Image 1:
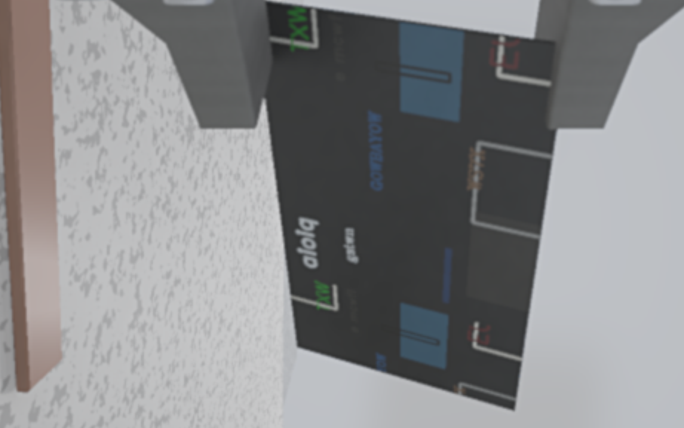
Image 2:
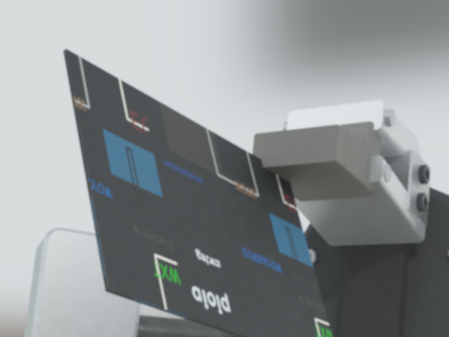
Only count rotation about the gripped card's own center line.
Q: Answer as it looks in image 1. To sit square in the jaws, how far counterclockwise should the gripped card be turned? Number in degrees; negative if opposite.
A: 21
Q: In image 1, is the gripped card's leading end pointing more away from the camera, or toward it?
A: Away
